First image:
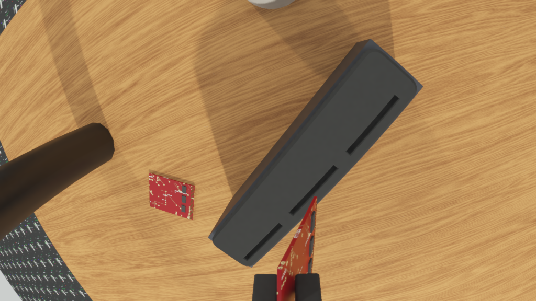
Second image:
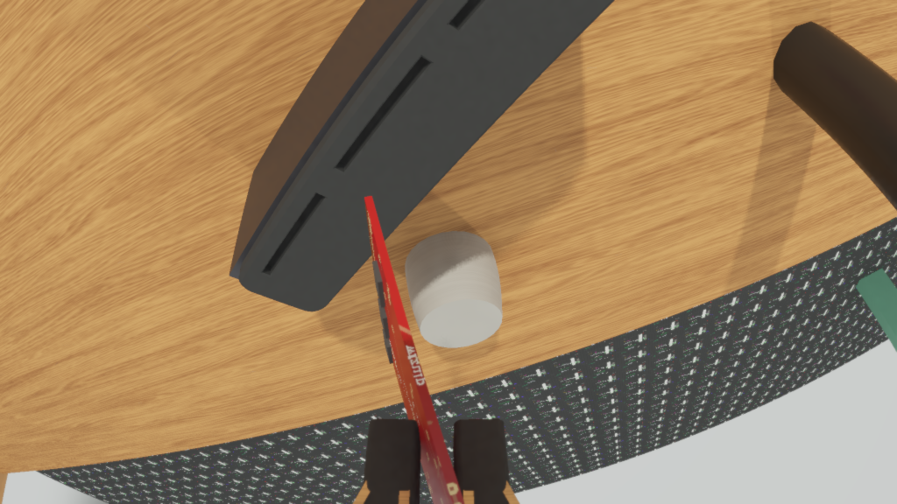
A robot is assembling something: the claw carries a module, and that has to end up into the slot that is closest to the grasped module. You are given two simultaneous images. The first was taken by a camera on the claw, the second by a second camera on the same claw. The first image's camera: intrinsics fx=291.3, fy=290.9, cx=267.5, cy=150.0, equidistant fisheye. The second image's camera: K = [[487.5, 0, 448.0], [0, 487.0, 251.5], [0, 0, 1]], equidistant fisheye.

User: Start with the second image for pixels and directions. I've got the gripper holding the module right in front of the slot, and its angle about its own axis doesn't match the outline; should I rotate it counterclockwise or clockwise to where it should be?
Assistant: Rotate it 38° clockwise.
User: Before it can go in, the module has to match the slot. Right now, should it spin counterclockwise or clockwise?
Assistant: clockwise
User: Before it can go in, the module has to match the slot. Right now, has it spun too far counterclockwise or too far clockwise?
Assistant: counterclockwise
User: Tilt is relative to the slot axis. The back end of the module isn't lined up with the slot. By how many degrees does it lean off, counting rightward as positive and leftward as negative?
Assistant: +9°
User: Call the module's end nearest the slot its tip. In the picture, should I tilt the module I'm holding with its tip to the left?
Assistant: No
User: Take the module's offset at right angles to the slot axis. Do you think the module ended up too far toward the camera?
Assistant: No
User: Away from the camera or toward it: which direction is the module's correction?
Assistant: Toward the camera.
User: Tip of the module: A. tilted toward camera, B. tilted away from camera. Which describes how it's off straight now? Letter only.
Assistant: A
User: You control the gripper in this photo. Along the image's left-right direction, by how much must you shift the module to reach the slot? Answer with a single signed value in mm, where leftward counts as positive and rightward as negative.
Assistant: -3.0 mm
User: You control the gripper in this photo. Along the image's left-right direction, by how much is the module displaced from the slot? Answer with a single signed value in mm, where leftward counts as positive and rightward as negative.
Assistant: +3.0 mm
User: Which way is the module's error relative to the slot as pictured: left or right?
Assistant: Left
